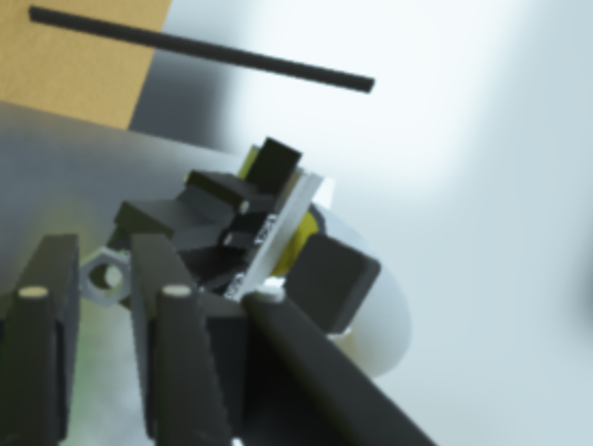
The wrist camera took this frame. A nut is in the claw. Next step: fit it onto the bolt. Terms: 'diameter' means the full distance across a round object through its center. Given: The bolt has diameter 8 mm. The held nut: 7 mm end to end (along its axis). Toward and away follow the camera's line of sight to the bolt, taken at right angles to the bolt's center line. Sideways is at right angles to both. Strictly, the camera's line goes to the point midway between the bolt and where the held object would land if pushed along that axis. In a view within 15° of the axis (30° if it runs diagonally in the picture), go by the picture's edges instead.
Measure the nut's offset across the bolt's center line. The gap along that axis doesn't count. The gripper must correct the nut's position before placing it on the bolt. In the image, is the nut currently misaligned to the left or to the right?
To the left
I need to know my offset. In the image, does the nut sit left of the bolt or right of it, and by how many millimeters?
Left of it, 3.8 mm
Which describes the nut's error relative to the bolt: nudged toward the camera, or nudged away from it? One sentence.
It's nudged toward the camera.
